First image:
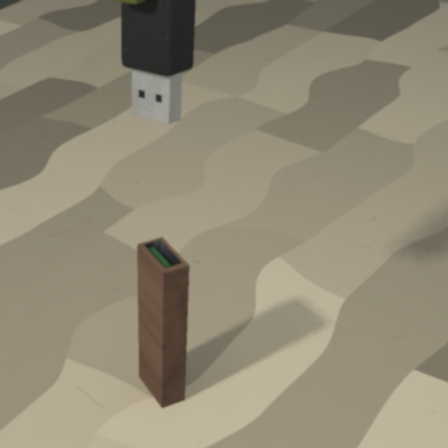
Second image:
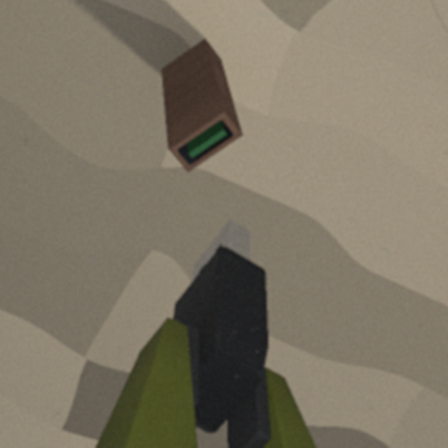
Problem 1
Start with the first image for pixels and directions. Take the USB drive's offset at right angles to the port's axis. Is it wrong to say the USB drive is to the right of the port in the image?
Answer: Yes

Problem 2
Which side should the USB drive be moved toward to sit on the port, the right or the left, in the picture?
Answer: right

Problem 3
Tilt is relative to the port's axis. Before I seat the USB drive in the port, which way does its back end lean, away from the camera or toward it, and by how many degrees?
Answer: Away from the camera, by 7 degrees.

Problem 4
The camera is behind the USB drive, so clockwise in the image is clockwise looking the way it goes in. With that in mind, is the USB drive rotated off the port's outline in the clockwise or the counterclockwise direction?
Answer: It's rotated off in the counterclockwise direction.

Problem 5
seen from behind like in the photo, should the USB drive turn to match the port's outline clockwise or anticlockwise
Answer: clockwise
